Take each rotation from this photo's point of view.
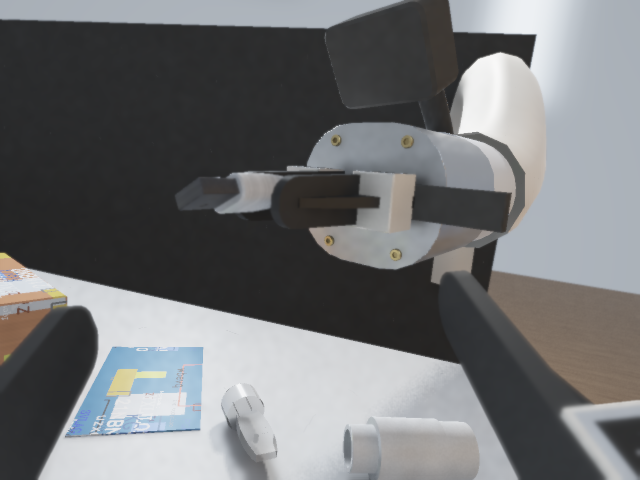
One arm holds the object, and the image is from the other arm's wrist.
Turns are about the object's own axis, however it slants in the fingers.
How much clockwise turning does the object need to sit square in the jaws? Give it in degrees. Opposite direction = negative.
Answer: 27.2
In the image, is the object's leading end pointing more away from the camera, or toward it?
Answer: Toward
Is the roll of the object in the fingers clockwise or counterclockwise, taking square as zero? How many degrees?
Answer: Counterclockwise, 27.2°
